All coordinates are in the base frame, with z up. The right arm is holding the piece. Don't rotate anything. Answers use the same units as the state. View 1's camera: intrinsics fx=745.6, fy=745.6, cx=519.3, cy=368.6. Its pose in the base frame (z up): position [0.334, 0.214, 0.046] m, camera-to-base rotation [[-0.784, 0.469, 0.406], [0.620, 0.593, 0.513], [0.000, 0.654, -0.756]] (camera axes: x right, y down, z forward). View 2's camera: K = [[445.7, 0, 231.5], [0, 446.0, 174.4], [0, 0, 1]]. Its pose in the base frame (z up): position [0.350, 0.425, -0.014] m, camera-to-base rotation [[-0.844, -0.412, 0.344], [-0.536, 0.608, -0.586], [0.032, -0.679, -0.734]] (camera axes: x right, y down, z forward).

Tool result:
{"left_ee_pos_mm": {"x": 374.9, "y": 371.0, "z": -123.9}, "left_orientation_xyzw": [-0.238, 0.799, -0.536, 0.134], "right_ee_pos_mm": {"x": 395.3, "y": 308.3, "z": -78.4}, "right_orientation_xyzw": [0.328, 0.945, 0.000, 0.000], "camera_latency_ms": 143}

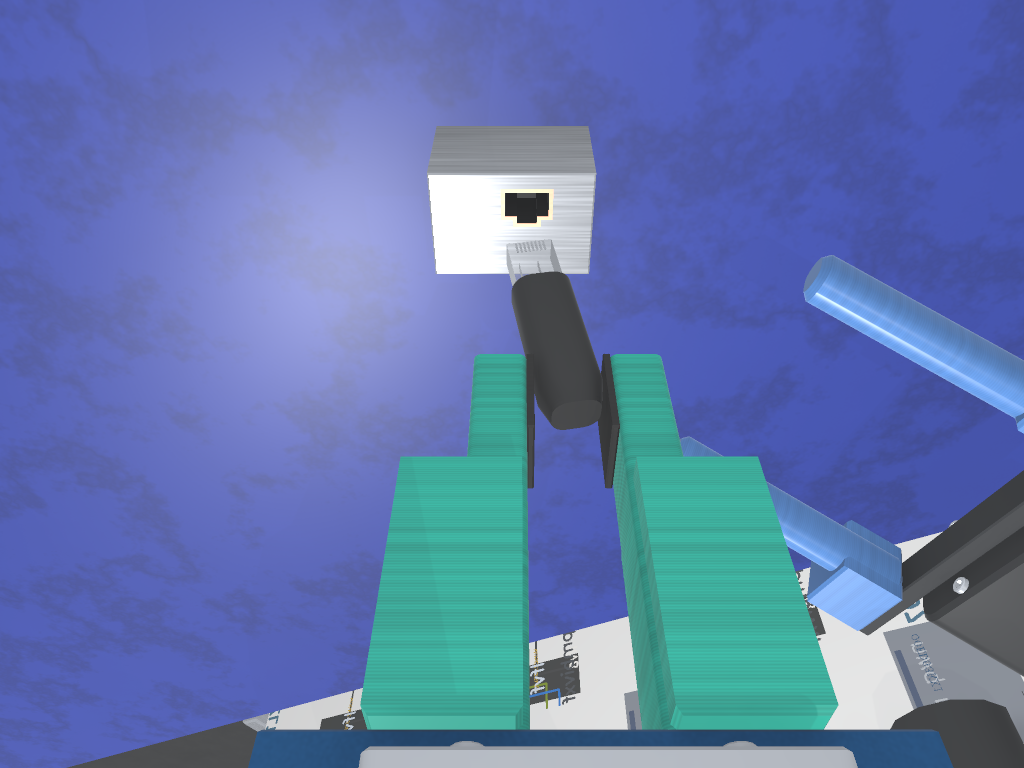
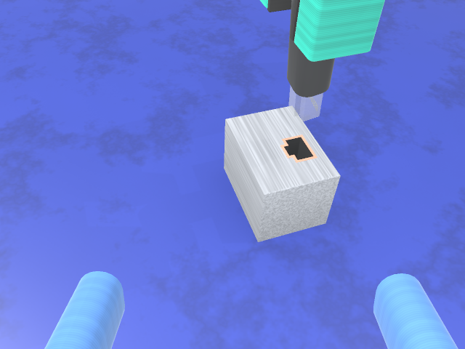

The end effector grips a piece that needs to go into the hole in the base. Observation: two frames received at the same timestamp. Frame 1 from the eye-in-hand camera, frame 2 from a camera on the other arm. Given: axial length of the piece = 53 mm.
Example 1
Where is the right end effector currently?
{"x": 395.3, "y": 308.3, "z": -78.4}

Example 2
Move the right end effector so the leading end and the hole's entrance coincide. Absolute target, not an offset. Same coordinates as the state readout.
{"x": 394.7, "y": 307.1, "z": -100.2}

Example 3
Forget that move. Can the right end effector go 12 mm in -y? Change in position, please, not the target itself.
{"x": 0.0, "y": -12.0, "z": 0.0}
